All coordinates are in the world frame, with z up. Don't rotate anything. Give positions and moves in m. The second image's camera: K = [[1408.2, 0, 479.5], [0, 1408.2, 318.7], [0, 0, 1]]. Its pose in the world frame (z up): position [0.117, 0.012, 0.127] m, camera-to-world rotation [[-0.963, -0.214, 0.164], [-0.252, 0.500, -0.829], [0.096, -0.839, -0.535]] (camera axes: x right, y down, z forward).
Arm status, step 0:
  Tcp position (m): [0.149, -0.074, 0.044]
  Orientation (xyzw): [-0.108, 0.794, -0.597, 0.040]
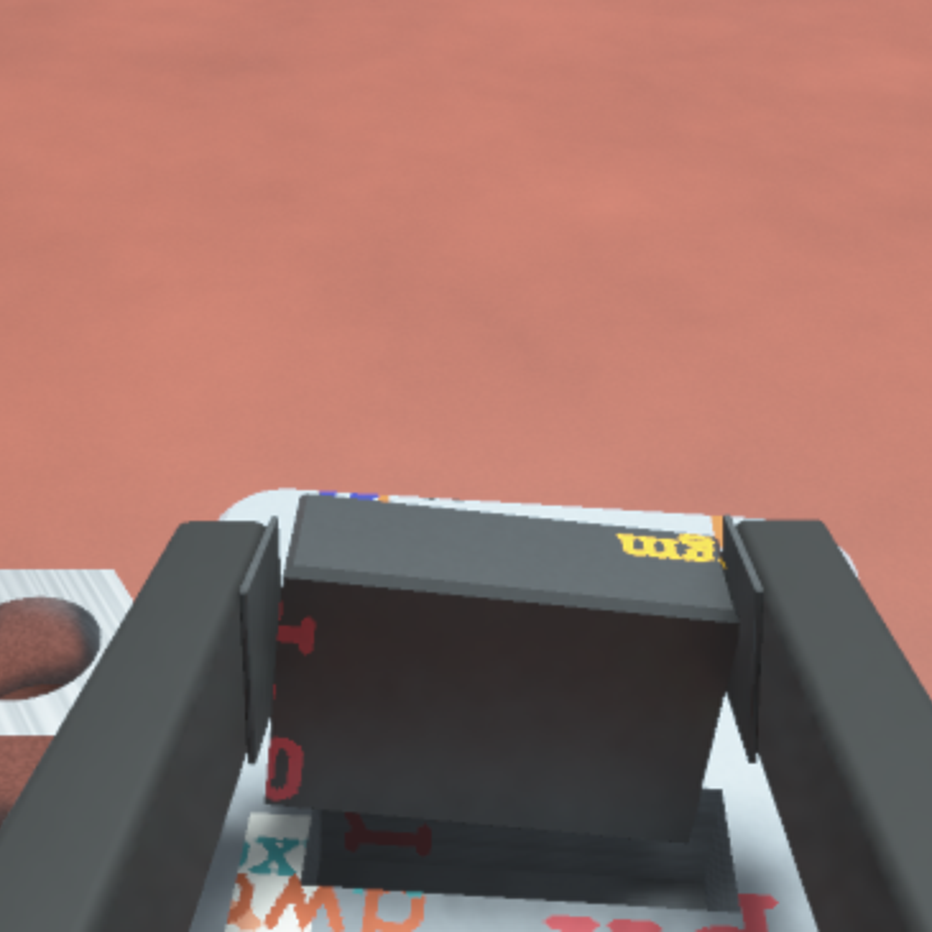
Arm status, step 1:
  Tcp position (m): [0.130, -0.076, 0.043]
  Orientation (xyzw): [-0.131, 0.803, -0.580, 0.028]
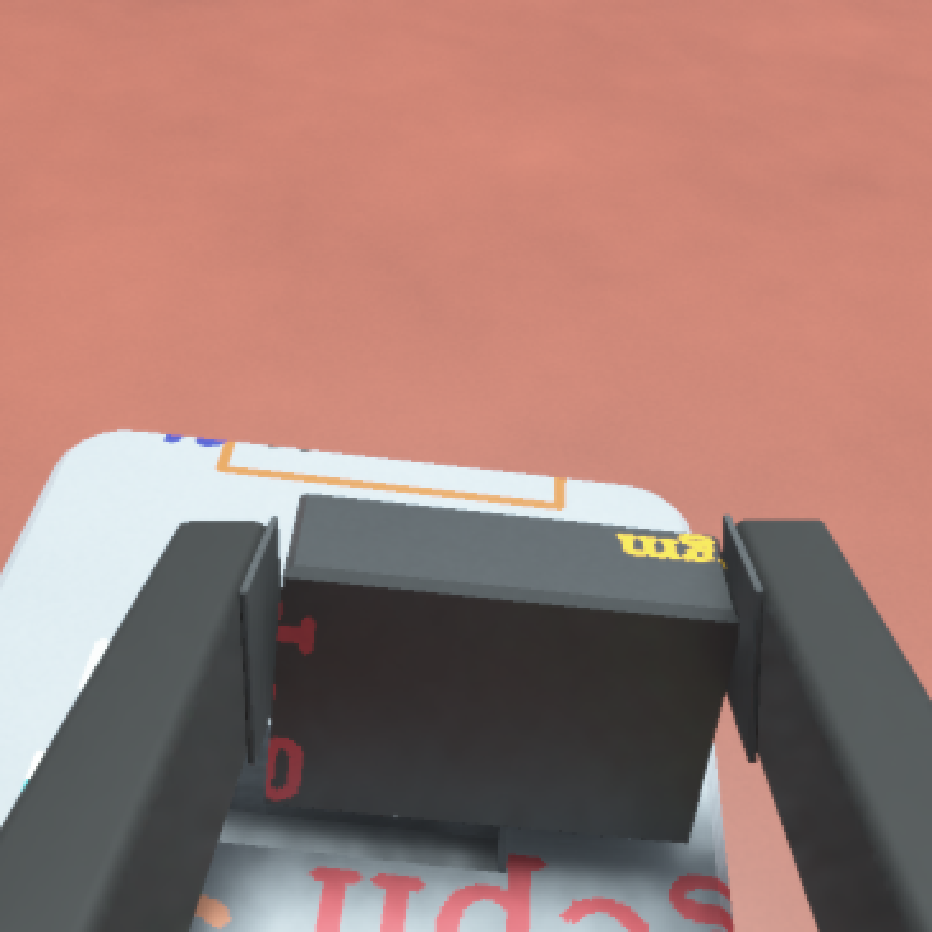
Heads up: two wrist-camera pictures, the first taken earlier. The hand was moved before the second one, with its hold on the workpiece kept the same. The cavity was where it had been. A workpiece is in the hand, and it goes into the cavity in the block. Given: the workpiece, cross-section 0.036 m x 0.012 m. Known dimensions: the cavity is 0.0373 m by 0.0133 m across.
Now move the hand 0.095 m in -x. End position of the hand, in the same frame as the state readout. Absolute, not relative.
[0.035, -0.076, 0.043]
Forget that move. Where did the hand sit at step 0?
[0.149, -0.074, 0.044]
